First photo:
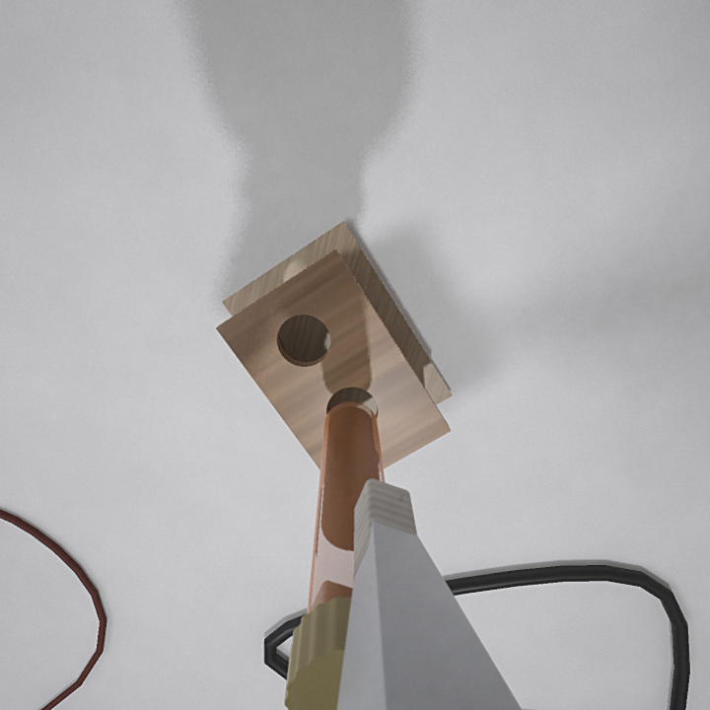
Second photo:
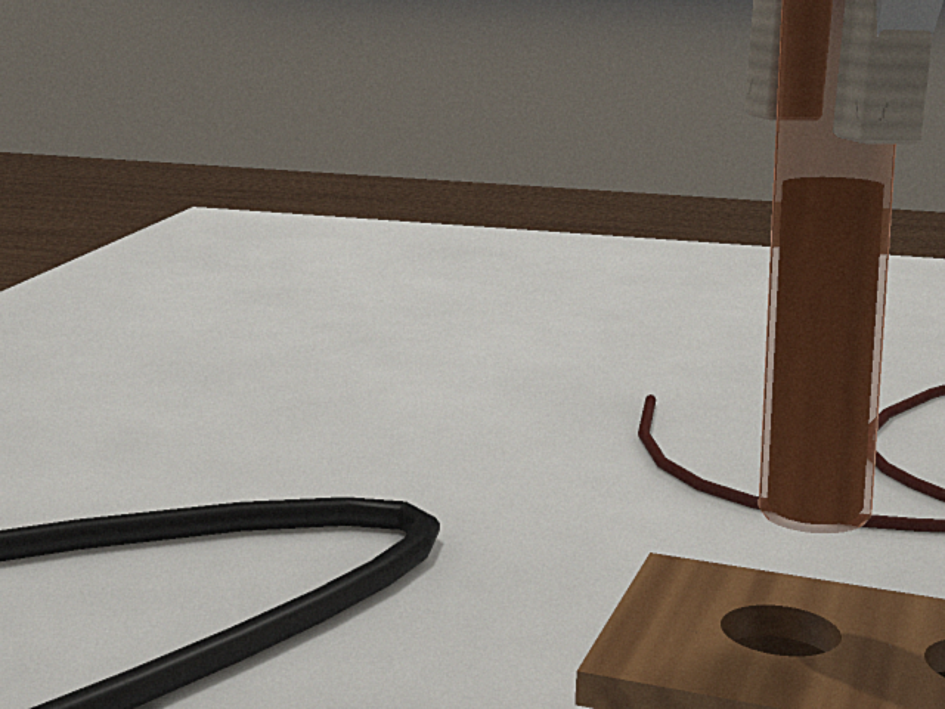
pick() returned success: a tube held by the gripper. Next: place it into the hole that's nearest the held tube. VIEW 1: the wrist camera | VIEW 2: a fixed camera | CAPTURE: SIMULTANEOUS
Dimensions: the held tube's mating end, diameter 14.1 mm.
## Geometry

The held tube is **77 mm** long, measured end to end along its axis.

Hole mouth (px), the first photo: [352, 411]
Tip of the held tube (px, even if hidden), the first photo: [350, 424]
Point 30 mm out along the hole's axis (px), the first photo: [351, 459]
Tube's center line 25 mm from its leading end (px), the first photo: [351, 474]
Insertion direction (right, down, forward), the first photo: [0.00, -0.28, 0.96]
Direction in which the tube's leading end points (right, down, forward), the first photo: [-0.02, -0.31, 0.95]
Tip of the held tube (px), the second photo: [814, 515]
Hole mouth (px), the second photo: [780, 629]
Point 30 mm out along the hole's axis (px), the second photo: [800, 411]
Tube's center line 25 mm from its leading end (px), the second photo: [825, 324]
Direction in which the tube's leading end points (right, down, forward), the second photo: [0.00, 0.97, 0.24]
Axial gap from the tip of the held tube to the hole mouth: 17 mm
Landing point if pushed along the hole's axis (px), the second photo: [802, 638]
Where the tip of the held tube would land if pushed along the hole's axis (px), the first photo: [351, 400]
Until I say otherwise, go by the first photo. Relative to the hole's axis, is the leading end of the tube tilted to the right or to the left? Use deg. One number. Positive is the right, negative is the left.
-1.0
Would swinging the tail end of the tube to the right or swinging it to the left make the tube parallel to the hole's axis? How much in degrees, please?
1.0 deg left
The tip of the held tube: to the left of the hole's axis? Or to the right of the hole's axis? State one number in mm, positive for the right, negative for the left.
0
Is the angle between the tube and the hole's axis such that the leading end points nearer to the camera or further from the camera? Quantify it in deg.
1.8 deg nearer
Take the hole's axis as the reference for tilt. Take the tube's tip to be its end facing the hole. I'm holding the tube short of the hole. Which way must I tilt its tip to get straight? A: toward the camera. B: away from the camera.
B
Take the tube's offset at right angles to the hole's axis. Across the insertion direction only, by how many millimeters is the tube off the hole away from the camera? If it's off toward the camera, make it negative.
-3 mm
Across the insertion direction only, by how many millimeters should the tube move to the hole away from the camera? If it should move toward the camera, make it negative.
+3 mm
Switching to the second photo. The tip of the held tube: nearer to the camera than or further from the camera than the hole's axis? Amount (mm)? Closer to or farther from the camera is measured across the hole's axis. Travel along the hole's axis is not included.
2 mm nearer
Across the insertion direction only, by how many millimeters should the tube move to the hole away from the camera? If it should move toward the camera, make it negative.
+2 mm
